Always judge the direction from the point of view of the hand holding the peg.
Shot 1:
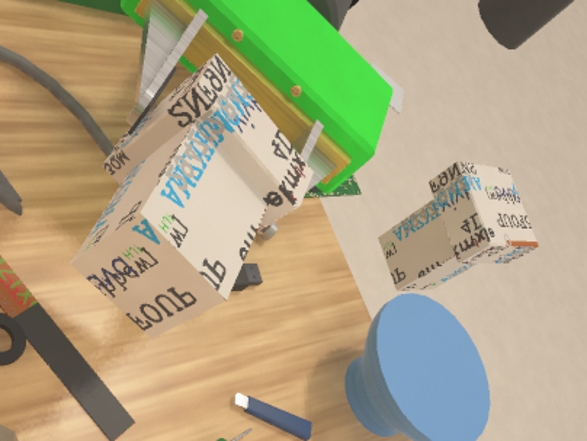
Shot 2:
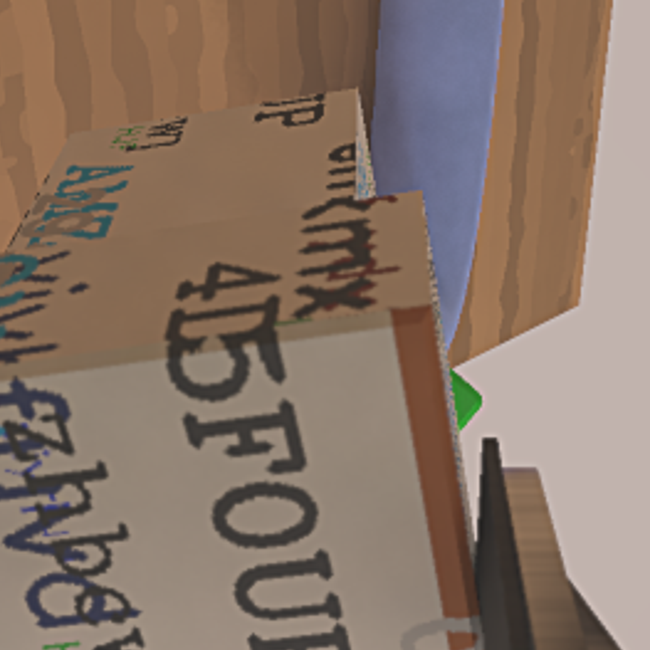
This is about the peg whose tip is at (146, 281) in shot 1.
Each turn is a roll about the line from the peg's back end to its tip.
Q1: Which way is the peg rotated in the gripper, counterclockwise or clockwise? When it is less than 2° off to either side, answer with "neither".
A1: counterclockwise
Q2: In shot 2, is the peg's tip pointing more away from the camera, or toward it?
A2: away
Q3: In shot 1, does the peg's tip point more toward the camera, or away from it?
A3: toward
